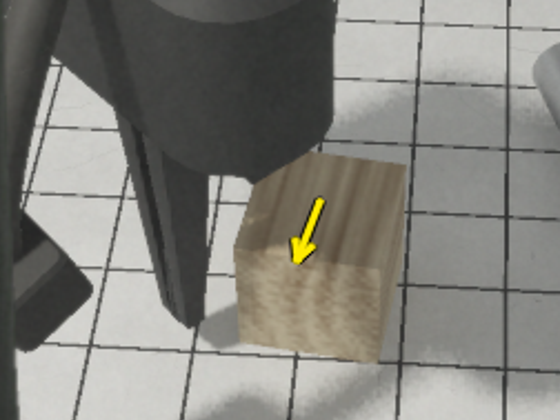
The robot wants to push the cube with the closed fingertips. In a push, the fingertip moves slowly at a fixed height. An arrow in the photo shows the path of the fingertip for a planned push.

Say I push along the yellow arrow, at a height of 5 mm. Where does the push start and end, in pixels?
From [320, 201] to [297, 259]

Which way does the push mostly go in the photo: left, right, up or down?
down

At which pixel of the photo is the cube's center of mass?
[322, 254]

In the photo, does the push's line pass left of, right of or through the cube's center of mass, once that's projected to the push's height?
Left of it

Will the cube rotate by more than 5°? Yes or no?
Yes
